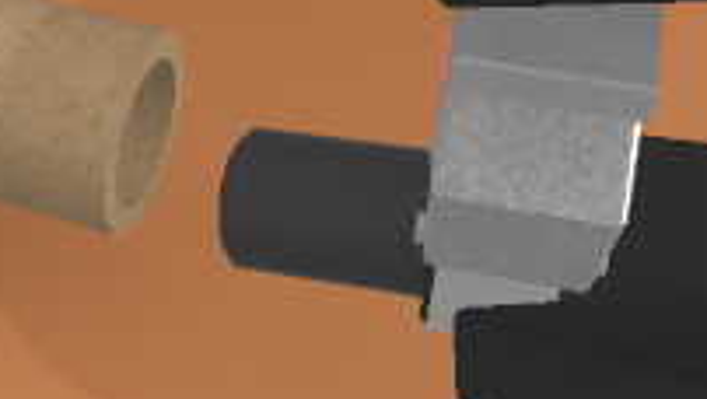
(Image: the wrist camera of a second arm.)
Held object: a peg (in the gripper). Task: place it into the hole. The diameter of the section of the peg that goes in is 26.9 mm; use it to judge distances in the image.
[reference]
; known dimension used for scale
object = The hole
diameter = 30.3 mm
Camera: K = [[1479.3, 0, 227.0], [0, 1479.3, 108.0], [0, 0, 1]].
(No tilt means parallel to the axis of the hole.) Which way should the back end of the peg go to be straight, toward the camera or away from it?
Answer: Away from the camera, by 6°.

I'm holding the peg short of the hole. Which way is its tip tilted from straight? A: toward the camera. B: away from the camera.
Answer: B

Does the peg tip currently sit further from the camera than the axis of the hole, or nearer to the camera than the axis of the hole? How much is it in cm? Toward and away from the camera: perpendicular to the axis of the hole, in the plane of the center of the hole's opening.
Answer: Can't tell exactly from this view: probably between 1.30 cm nearer and 0.20 cm nearer. I'd look again from closer, or from another side.

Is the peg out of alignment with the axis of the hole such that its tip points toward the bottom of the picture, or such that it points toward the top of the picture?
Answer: Down

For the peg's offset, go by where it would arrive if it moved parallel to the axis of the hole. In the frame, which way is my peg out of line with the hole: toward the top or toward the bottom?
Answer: bottom

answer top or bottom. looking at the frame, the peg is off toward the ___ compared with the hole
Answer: bottom

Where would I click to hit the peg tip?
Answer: (239, 196)

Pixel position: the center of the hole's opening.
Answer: (146, 133)

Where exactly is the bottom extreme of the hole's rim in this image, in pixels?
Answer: (126, 208)

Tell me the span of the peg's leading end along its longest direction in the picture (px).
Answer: 121 px

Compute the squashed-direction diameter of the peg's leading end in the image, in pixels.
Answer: 39 px

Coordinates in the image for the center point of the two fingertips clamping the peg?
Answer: (497, 243)

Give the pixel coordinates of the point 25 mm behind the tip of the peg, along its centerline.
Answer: (367, 214)

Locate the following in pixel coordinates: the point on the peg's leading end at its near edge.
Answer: (220, 192)

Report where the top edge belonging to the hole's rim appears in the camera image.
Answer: (167, 59)

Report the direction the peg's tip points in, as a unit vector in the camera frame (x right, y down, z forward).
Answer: [-0.94, -0.12, 0.33]

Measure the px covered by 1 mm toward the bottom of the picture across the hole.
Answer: 5.1

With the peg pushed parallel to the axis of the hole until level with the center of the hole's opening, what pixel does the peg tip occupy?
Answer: (131, 166)
